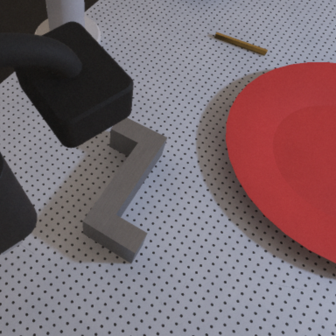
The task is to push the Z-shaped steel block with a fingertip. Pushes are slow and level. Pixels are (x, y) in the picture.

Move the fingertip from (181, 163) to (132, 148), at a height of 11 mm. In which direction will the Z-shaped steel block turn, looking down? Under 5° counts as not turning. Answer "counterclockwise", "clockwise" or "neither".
counterclockwise
